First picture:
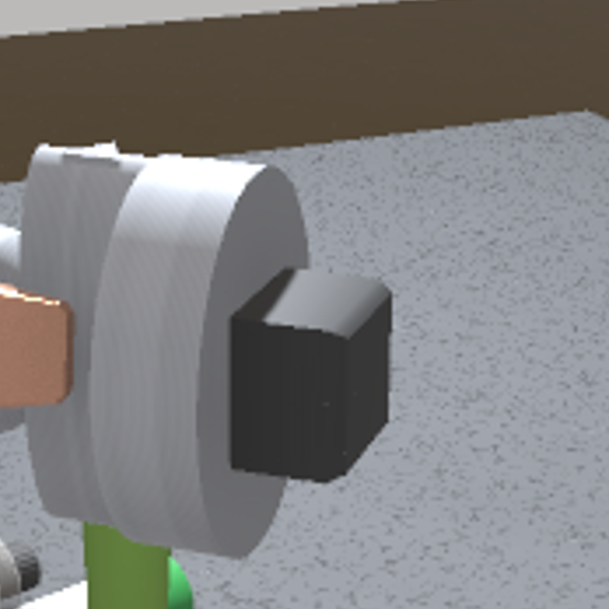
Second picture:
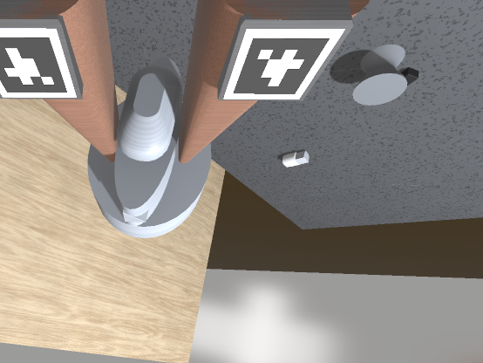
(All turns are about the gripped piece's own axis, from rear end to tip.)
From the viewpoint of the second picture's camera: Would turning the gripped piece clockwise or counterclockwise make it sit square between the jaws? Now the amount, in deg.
12° counterclockwise

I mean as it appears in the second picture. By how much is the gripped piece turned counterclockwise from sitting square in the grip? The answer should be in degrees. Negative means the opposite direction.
-12

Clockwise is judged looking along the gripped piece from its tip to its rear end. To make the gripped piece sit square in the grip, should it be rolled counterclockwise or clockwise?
clockwise

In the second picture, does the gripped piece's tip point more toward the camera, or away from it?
away

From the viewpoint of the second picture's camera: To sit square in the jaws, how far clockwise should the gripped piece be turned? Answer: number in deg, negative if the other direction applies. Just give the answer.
-12
